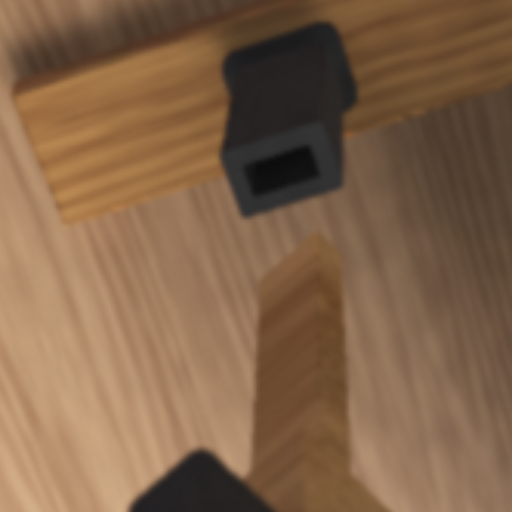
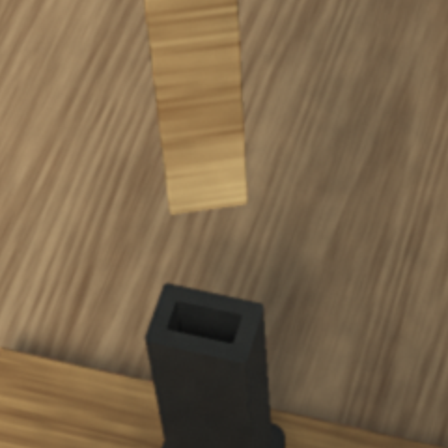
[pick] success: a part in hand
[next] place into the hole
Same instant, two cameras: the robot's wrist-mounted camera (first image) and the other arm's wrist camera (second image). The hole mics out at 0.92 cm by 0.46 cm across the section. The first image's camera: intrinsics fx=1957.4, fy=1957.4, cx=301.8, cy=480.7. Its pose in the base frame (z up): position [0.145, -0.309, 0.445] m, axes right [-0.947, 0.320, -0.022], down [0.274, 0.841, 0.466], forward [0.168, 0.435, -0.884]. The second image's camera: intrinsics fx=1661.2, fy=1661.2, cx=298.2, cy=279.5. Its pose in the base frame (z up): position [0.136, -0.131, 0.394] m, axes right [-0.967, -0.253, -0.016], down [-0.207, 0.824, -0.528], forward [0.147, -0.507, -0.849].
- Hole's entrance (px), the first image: (281, 171)
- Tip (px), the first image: (300, 268)
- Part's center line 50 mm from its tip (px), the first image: (300, 475)
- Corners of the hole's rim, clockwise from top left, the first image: (241, 165), (309, 143), (321, 176), (253, 198)
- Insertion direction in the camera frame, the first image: [0.02, -0.47, 0.88]
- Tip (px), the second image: (206, 193)
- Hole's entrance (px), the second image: (204, 322)
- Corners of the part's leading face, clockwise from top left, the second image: (165, 183), (242, 172), (248, 204), (170, 214)
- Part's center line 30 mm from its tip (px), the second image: (192, 23)
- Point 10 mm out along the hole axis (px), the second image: (199, 282)
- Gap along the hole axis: 32.6 mm
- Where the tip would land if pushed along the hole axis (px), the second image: (222, 335)
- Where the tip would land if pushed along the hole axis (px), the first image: (306, 174)
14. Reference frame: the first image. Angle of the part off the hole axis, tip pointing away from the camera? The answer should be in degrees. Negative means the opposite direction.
0
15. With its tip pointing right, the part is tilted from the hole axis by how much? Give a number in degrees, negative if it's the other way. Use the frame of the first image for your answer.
-1
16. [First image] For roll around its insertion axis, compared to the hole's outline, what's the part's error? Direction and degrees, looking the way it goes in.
Counterclockwise 24°
